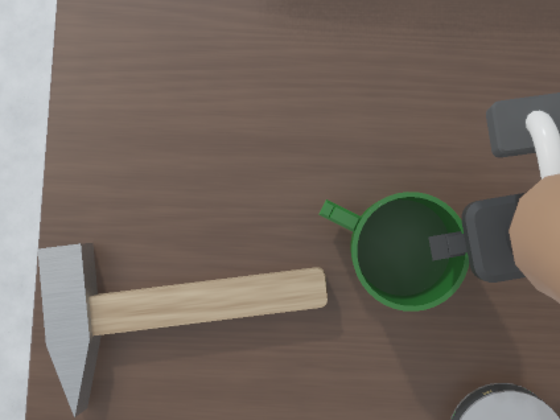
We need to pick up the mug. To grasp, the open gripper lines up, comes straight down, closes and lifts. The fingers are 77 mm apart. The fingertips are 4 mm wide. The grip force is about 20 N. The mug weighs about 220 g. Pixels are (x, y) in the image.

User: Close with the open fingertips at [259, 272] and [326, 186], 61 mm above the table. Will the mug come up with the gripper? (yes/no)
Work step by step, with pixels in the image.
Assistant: Way in: clear.
Between the pads: nothing. They close 4 mm to the side of it.
Answer: no
